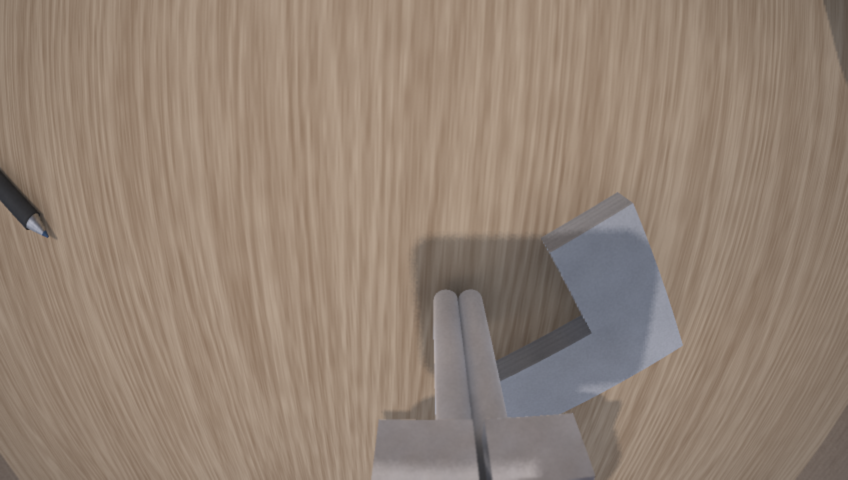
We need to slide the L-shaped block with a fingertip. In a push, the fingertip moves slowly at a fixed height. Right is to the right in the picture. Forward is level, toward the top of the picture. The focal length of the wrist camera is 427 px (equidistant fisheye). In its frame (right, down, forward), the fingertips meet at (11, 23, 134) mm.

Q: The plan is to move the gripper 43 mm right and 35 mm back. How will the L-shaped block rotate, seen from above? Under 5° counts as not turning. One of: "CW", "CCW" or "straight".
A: CCW

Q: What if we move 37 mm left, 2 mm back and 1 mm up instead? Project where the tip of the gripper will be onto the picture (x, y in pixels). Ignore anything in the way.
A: (342, 321)
